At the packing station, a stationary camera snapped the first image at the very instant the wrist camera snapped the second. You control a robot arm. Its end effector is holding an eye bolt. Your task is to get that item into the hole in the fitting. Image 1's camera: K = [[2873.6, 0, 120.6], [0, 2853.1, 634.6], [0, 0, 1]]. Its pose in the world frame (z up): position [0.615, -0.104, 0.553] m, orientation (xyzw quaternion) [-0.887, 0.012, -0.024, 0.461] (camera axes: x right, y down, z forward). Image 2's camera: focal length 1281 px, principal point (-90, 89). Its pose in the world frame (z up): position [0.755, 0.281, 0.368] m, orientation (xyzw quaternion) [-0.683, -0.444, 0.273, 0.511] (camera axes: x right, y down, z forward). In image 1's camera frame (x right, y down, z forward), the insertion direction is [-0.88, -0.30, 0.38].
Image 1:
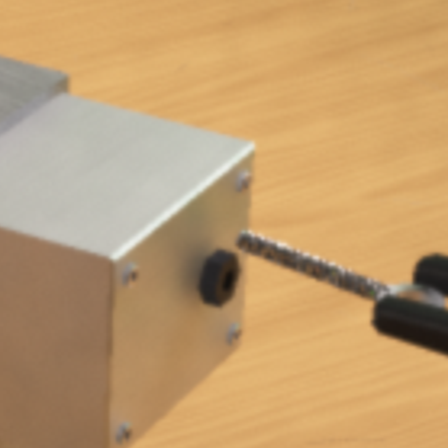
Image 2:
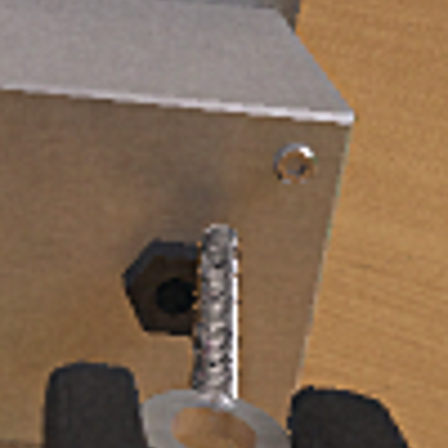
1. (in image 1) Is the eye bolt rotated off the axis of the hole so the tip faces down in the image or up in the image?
Up
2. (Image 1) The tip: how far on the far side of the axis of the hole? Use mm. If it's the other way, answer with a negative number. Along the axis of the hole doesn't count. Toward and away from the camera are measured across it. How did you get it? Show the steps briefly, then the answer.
Image 1: tip at (241, 239), hole at (228, 280)
Image 2: tip at (219, 241), hole at (174, 296)
Let g be the gap along the axis, d the offset away from image 1's camera, and s the offset downward in image 1
s ≈ -7.9 mm
In image 1 it looks 0.2 mm out along the axis: 0.92 g + 0.38 d = 0.2
In image 2 it looks 5.8 mm across the axis (right is positive): 0.63 d - 0.78 s = 5.8
Solving: g = 0.5 mm, d = -0.6 mm
Answer: -0.6
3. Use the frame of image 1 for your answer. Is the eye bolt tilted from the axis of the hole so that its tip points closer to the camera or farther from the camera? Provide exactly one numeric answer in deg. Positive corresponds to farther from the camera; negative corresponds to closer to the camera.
+9
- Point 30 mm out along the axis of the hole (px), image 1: (376, 322)
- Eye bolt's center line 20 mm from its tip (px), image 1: (330, 274)
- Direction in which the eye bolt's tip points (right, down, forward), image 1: [-0.78, -0.38, 0.50]
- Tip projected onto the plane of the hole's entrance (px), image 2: (219, 239)
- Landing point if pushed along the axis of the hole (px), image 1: (239, 239)
